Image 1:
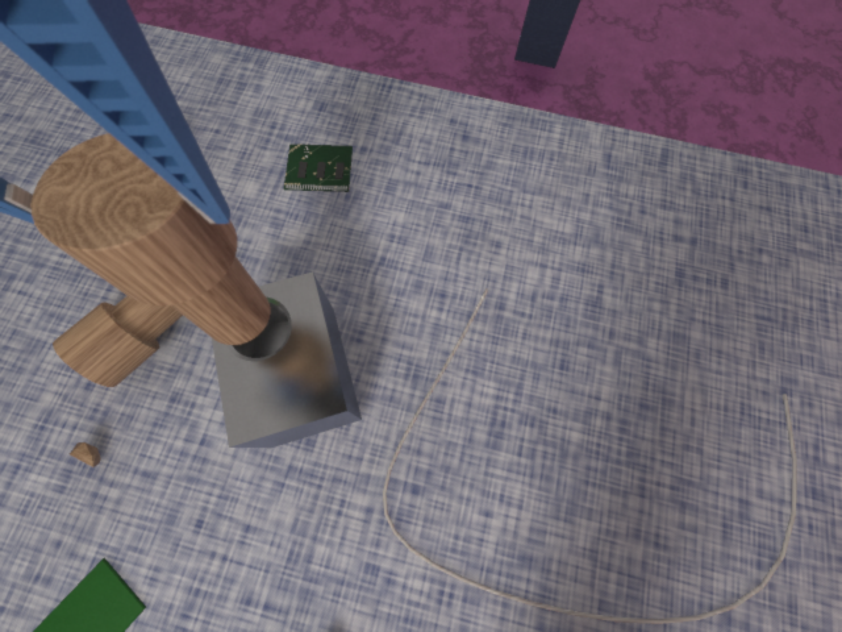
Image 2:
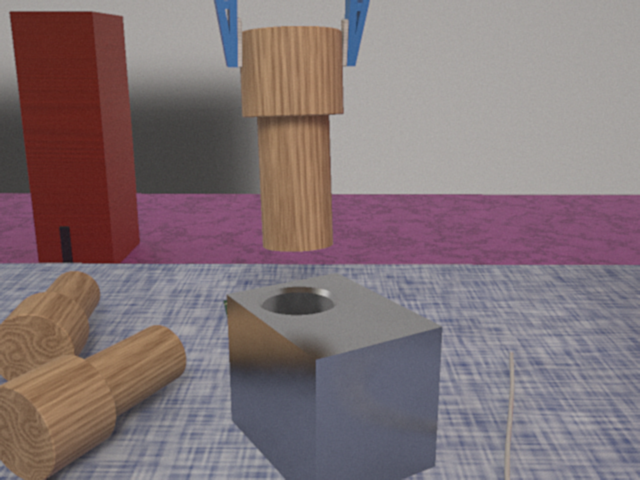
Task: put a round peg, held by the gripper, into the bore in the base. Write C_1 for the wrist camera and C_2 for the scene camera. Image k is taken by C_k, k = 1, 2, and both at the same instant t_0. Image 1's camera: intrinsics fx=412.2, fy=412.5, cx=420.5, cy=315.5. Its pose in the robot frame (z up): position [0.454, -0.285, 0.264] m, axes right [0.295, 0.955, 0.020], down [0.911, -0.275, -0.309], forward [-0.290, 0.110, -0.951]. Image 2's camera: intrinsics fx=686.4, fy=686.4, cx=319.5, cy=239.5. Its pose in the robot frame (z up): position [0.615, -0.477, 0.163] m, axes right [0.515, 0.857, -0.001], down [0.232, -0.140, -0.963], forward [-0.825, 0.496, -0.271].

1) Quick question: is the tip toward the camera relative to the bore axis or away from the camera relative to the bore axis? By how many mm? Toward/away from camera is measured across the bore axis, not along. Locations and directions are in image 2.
Toward, 1.0 mm
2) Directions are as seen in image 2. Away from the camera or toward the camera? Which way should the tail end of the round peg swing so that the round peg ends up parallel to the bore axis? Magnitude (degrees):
Toward, 5.5°
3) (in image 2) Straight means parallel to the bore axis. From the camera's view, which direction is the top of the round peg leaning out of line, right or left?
Left
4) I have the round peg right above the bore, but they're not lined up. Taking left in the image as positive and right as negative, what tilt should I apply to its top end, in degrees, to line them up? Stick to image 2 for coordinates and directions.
-1.5°
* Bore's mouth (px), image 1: (257, 328)
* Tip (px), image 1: (237, 314)
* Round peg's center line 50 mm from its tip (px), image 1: (180, 256)
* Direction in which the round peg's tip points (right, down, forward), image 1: [-0.01, 0.40, 0.92]
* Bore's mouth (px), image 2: (298, 300)
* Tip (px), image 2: (298, 244)
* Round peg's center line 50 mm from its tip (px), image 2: (293, 122)
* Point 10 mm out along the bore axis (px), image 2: (297, 278)
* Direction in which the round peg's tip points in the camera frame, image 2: [0.03, 0.98, 0.18]
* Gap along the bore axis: 25.0 mm
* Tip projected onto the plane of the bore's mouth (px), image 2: (298, 300)
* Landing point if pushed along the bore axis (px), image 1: (257, 329)
